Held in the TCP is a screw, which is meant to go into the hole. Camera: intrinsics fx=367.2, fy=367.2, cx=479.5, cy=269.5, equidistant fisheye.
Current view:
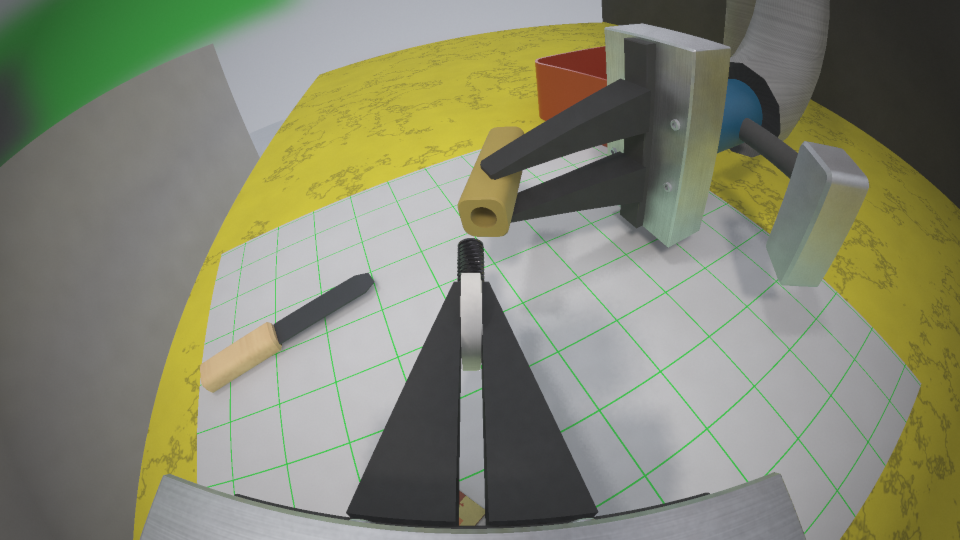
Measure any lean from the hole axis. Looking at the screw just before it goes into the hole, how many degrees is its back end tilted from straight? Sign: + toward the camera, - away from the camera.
-9°
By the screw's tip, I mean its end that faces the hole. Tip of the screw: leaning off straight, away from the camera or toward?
Toward
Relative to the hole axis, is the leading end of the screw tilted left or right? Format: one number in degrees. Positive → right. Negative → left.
-16
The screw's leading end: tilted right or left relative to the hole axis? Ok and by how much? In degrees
16° left
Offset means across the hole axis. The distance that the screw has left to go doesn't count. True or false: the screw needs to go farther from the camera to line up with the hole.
False
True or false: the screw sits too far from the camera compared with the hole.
True
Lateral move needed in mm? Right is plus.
1.4 mm
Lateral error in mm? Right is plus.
-1.4 mm
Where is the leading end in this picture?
[470, 244]
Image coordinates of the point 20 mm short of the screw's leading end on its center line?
[471, 292]
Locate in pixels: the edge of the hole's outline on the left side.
[470, 213]
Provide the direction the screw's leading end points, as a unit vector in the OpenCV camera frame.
[-0.02, -0.87, 0.50]
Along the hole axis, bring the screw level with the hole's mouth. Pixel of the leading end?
[477, 225]
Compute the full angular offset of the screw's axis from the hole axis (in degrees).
18
